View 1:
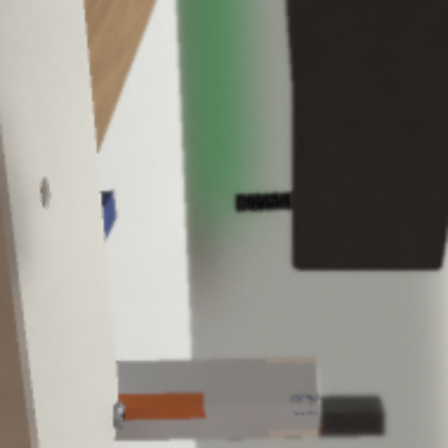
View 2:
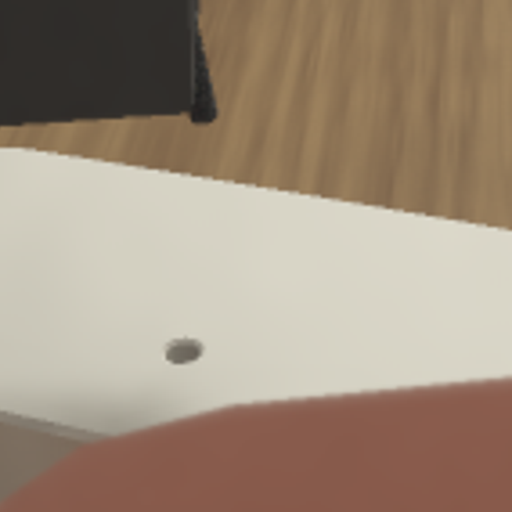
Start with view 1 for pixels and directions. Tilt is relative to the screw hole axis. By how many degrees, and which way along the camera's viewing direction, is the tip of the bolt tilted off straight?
11° away from the camera
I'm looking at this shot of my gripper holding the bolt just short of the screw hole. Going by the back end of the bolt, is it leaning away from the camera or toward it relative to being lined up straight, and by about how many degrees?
Toward the camera, 11°
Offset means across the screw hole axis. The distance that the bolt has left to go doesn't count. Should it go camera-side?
Yes.
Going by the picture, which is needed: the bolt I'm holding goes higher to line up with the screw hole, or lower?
higher
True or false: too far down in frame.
True
